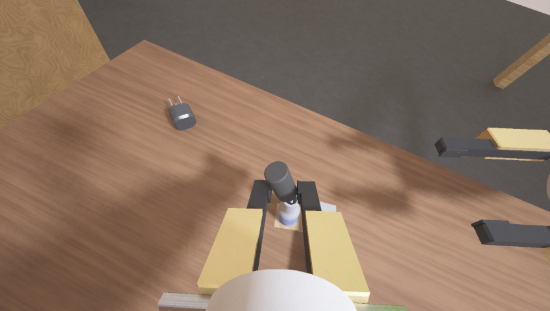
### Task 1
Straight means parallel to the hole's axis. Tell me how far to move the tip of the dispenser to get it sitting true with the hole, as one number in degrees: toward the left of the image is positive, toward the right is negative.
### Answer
16°
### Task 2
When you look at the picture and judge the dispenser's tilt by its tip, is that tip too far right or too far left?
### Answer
The tip is too far right.
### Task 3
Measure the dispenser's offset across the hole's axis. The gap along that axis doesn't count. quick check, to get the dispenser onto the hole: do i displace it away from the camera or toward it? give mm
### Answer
away from the camera, 5.7 mm
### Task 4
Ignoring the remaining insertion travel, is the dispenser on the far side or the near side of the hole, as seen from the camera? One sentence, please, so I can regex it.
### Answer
It is on the near side.
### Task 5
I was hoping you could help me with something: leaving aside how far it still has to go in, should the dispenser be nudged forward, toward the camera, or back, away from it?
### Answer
back
